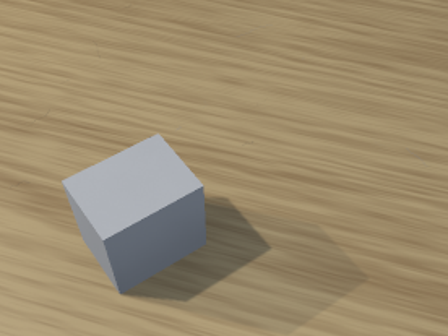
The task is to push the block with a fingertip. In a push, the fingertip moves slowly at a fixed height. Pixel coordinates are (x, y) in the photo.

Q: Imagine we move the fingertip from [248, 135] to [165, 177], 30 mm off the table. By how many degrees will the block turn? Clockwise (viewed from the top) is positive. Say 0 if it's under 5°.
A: 0
